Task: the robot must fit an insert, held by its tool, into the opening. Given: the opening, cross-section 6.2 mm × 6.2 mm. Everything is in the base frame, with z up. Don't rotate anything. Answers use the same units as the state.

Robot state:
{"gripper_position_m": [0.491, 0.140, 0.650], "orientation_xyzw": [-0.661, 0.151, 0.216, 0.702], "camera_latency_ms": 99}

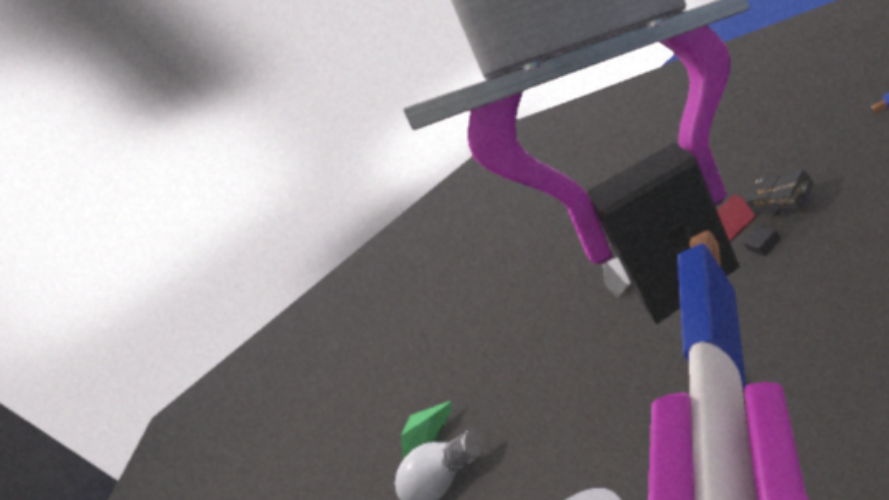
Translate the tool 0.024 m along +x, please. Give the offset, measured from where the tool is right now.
[0.024, 0.000, 0.000]
